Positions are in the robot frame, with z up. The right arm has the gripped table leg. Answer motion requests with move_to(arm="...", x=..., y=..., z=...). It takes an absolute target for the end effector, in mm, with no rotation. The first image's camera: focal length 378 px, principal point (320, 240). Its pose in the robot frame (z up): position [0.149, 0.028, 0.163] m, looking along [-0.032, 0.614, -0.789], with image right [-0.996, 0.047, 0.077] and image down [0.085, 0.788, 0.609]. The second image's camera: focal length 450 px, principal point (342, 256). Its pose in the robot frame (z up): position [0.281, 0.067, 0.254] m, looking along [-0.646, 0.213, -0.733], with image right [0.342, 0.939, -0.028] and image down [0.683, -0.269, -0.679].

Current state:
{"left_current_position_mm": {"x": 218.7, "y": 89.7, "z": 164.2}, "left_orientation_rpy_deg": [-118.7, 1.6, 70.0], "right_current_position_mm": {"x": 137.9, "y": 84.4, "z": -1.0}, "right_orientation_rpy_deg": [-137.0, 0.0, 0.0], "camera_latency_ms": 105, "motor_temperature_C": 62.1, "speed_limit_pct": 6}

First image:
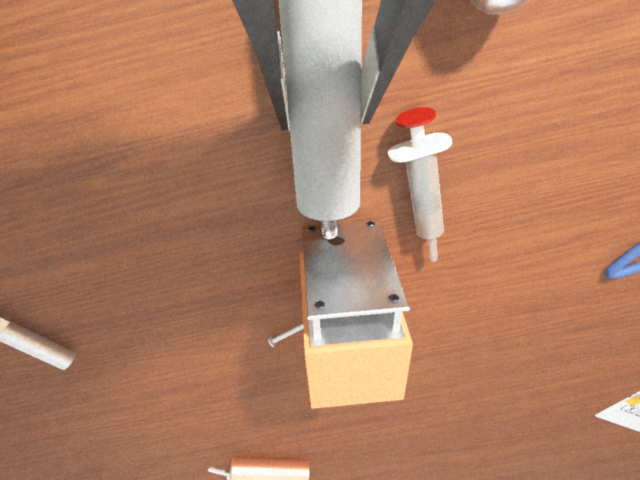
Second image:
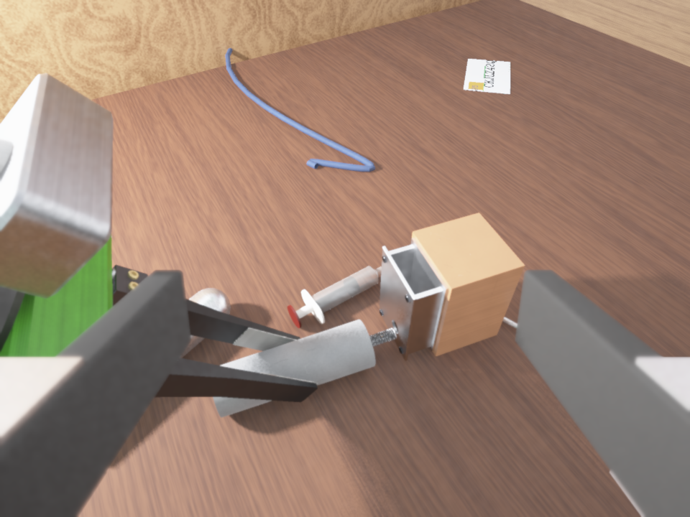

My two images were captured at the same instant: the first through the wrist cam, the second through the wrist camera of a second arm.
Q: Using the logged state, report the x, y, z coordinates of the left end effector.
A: {"x": 218.7, "y": 89.7, "z": 164.2}
